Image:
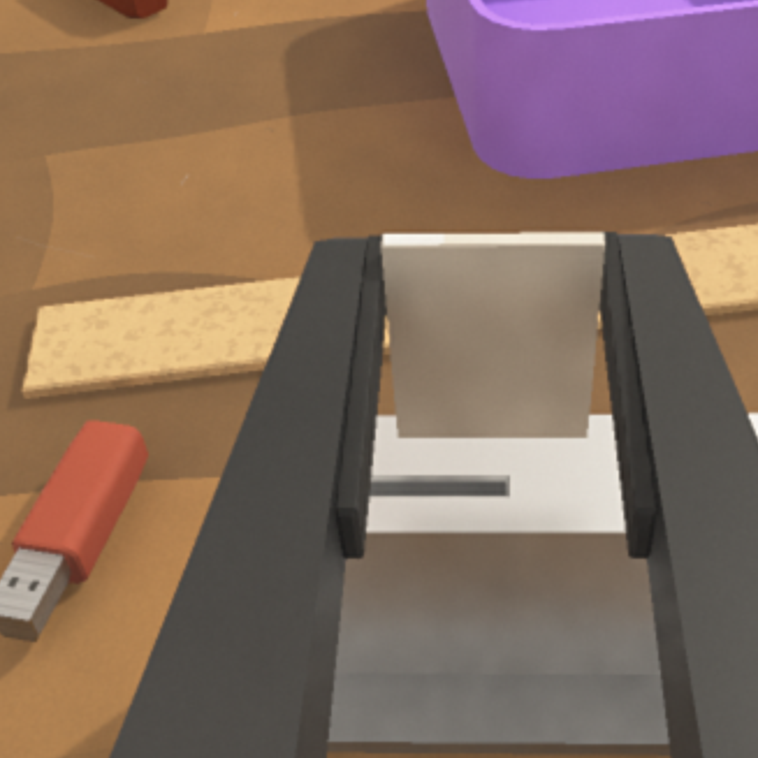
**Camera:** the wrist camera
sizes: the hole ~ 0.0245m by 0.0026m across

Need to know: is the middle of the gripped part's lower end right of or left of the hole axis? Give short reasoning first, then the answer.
Leading end at (492, 432), hole at (414, 486)
Gap along the axis ≈ 10.6 mm
Pushed straight in, it lands at (492, 484)
Its miss has a component of 77.8 px right
Scale that way ≈ 7.46 px/mm
Offset = 77.8 / 7.46 = 10.4 mm
Answer: right
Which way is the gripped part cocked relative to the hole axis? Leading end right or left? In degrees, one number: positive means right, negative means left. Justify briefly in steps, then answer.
Leading end at (492, 432)
30 mm back along its center line: (492, 252)
If it were straight, that would be at (490, 252)
The difference has a component of 1.7 px right
At about 9.16 px/mm, that's 1.7 / 9.16 = 0.2 mm
Its back end leans asin(0.2 / 30) = 0° that way
Answer: 0
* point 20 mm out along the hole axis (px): (406, 383)
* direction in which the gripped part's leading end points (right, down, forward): [0.03, 0.74, 0.67]
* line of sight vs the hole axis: 38°
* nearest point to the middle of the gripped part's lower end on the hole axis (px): (410, 434)
